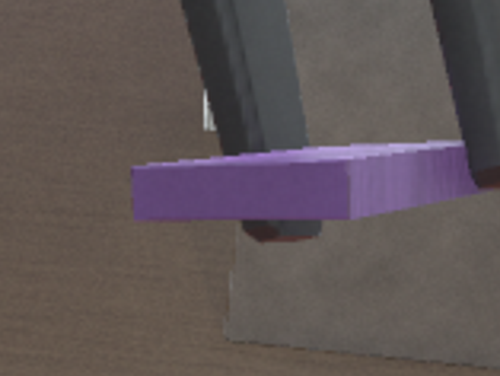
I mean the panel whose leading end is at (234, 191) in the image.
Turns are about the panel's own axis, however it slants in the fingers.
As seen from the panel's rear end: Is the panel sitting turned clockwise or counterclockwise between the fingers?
Counterclockwise
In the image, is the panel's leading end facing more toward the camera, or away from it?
Toward
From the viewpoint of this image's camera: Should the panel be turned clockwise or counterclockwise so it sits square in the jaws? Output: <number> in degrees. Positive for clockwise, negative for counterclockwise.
-13
